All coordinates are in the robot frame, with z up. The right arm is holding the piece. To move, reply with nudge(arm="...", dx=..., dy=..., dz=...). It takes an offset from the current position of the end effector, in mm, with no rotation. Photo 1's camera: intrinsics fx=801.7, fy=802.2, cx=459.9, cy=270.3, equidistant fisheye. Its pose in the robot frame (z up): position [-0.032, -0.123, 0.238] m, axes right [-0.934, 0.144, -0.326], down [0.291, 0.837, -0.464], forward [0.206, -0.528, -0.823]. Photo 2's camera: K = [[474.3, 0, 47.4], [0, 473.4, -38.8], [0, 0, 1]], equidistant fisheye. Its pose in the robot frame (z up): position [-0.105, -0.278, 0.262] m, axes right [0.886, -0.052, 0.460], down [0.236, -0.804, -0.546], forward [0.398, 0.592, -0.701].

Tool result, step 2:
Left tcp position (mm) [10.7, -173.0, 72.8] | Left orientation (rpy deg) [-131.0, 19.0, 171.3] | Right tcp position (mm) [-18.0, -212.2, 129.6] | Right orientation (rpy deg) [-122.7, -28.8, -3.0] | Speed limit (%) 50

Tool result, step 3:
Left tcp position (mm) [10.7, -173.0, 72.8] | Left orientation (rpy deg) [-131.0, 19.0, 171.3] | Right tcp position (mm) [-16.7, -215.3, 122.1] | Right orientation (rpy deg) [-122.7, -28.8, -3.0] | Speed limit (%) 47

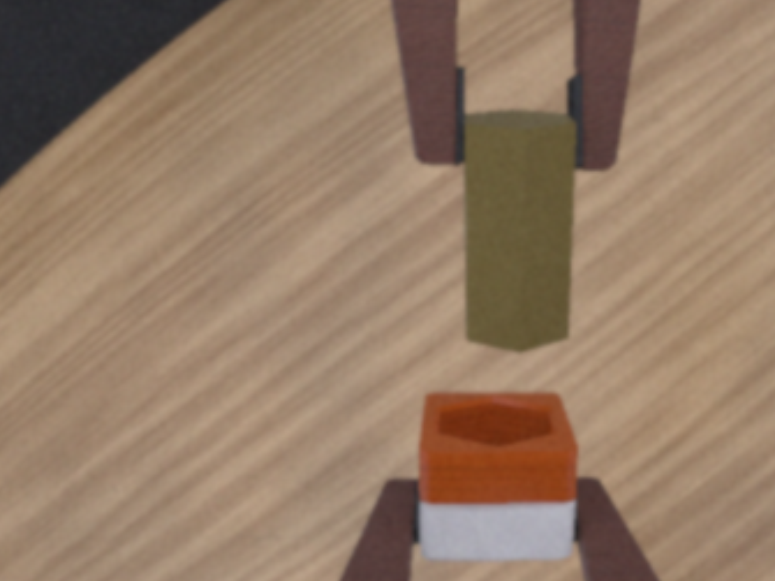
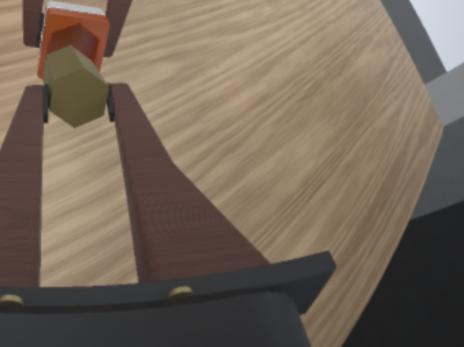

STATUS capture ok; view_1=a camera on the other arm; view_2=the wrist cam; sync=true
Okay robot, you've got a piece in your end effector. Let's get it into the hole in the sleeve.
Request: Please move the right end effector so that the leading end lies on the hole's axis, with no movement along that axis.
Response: nudge(arm="right", dx=3.2, dy=1.2, dz=3.2)
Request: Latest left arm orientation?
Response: [-131.0, 19.0, 171.3]
